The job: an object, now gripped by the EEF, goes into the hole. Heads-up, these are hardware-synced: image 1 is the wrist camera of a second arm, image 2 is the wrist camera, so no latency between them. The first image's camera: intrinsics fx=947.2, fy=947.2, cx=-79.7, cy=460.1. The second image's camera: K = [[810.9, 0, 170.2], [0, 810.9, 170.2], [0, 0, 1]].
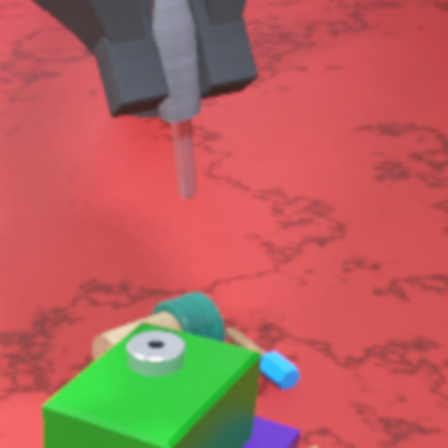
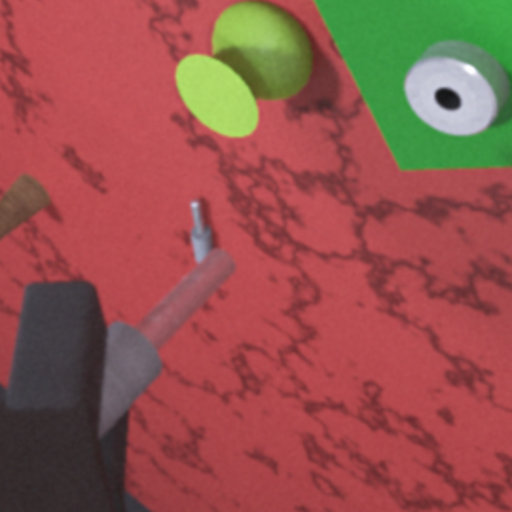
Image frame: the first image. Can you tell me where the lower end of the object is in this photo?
(188, 195)
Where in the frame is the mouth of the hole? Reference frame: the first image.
(156, 344)
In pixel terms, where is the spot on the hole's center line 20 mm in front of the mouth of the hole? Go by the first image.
(159, 270)
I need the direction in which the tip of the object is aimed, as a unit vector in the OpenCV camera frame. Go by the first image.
[0.26, 0.75, 0.61]
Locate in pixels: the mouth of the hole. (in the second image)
(448, 99)
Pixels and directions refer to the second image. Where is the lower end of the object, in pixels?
(225, 258)
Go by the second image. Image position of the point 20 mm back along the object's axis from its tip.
(123, 361)
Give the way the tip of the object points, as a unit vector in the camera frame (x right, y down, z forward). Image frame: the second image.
[0.61, -0.51, 0.60]
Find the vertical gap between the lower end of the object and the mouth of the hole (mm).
41.7 mm
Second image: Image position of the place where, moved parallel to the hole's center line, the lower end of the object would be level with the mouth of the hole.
(382, 73)
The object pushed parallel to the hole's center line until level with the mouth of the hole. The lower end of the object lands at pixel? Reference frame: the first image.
(177, 364)
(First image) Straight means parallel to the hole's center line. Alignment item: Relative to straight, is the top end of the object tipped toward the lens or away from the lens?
The top end is tipped 5° toward the lens.
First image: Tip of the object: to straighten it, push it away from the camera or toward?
Toward
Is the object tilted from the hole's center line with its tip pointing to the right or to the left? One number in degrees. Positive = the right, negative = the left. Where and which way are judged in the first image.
8
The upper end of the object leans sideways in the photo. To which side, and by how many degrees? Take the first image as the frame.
Left, 8°
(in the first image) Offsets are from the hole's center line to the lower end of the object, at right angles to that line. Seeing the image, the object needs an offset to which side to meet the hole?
The left
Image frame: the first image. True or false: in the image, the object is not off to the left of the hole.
True
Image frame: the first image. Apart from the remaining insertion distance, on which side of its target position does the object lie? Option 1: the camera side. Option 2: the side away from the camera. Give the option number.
1
